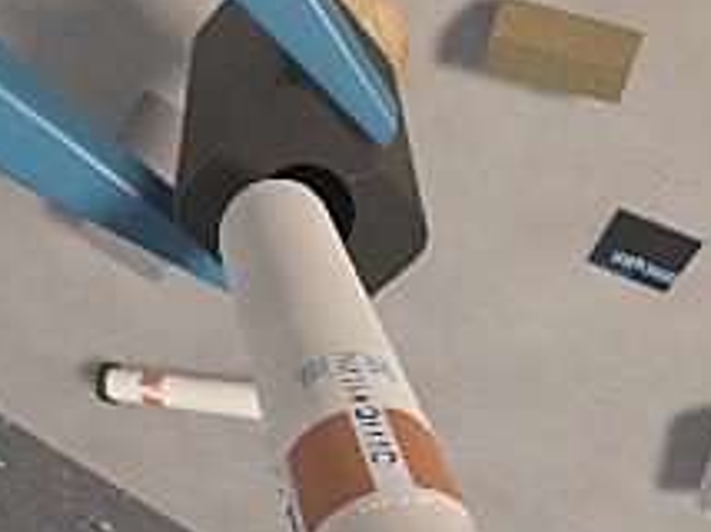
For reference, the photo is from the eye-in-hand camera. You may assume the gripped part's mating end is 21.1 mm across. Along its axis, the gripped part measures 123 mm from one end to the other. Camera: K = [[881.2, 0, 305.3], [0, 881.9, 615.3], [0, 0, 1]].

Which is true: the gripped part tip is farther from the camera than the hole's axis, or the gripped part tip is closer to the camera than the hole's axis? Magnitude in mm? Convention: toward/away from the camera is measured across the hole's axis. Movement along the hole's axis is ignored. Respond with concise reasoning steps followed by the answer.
Tip at (274, 236), hole at (303, 215)
Gap along the axis ≈ 25.7 mm
Pushed straight in, it lands at (273, 168)
Its miss has a component of 48.0 px closer to the camera
Scale that way ≈ 4.74 px/mm
Offset = 48.0 / 4.74 = 10.1 mm
Final answer: 10.1 mm closer
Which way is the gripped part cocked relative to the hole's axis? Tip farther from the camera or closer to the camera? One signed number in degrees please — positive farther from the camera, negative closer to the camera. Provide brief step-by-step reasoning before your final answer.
Tip at (274, 236)
50 mm back along its center line: (325, 379)
If it were straight, that would be at (276, 412)
The difference has a component of 27.7 px closer to the camera
At about 5.38 px/mm, that's 27.7 / 5.38 = 5.1 mm
Its back end leans asin(5.1 / 50) = 6° that way, so its tip points farther from the camera
Final answer: 6
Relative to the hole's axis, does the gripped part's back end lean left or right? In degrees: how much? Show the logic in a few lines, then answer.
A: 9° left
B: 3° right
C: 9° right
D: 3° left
Tip at (274, 236)
50 mm back along its center line: (325, 379)
If it were straight, that would be at (276, 412)
The difference has a component of 49.6 px right
At about 6.68 px/mm, that's 49.6 / 6.68 = 7.4 mm
Its back end leans asin(7.4 / 50) = 9° that way, so its tip points left
Final answer: C
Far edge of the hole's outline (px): (304, 263)
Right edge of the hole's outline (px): (354, 214)
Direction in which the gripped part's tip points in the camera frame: [-0.17, -0.71, 0.68]
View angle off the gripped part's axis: 24°
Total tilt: 10°
